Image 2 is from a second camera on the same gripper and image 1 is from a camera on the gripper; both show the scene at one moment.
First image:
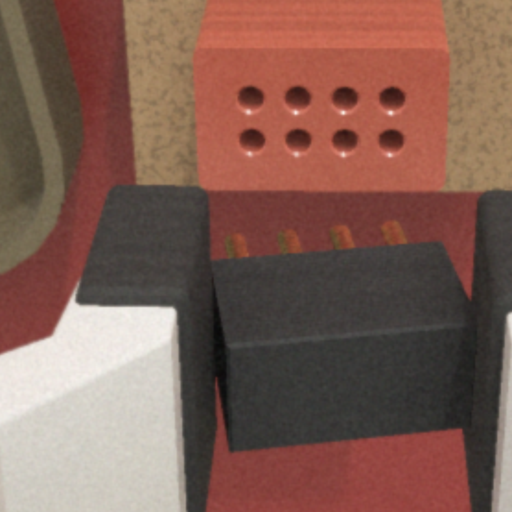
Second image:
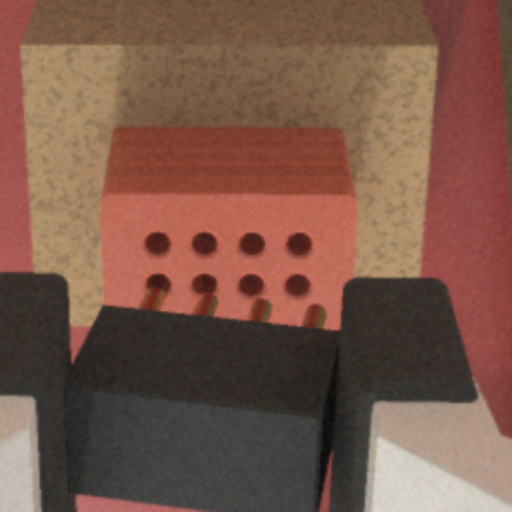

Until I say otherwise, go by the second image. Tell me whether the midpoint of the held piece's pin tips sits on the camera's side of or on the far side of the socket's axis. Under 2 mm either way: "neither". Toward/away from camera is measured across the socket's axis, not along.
camera's side
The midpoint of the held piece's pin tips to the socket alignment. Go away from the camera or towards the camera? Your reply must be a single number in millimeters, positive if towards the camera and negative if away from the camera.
-4.5
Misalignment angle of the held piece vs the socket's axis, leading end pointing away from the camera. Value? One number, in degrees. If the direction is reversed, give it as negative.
0
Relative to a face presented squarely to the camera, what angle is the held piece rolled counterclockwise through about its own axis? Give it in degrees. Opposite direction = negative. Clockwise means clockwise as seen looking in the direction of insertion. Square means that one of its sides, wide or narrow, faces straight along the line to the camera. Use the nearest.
15
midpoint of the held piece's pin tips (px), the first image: (313, 258)
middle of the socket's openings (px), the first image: (321, 121)
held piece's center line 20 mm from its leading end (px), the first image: (351, 380)
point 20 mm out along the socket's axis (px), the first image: (317, 212)
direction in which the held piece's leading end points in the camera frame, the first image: [-0.17, -0.46, 0.87]
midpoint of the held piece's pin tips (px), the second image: (234, 328)
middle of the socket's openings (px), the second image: (228, 265)
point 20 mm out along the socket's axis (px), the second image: (229, 363)
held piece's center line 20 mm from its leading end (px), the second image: (192, 448)
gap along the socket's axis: 20.9 mm
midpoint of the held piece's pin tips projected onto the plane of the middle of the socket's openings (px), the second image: (232, 228)
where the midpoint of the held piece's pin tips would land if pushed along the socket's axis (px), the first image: (318, 158)
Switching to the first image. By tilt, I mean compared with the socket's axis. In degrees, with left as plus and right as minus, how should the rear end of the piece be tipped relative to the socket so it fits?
+11°
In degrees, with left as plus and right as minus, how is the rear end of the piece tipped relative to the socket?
-11°
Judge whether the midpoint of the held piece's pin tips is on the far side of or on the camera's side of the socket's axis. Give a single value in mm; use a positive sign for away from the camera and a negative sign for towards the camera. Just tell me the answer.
4.6
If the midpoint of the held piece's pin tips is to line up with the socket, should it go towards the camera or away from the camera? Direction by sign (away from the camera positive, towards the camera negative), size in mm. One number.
-4.6
